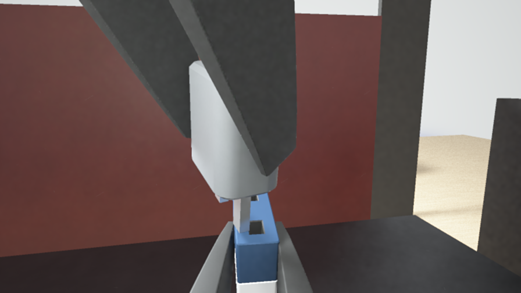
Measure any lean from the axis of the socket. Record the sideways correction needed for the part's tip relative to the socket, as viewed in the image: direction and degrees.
Right, 2.1°

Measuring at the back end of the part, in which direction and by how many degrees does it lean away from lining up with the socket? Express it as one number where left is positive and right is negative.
-2.1°

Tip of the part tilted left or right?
Left

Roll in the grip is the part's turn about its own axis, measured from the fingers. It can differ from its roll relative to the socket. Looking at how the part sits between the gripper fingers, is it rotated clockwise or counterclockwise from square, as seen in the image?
Clockwise

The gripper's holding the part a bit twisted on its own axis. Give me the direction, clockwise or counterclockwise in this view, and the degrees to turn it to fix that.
Counterclockwise, 20.3°

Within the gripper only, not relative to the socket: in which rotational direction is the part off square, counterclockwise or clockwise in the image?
Clockwise

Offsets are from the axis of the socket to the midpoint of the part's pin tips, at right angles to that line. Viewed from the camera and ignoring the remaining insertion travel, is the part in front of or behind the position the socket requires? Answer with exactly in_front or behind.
in_front

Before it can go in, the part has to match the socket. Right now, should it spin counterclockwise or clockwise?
clockwise

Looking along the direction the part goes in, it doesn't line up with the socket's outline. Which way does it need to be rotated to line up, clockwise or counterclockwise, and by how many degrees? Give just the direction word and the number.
clockwise 19.4

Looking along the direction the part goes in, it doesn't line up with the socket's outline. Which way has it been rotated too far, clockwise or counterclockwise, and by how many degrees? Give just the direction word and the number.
counterclockwise 19.4

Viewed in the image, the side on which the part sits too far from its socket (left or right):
Left

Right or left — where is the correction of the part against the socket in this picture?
Right

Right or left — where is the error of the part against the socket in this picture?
Left
